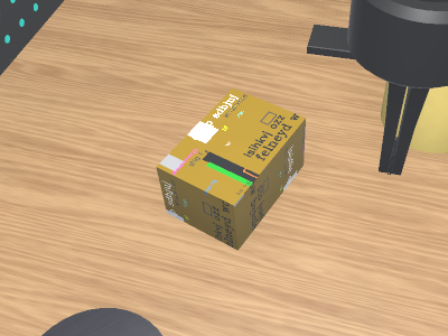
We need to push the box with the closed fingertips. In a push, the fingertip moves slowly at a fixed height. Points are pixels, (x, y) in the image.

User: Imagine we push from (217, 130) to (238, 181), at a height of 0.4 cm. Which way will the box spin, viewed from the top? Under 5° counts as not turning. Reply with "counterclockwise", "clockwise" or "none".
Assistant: clockwise
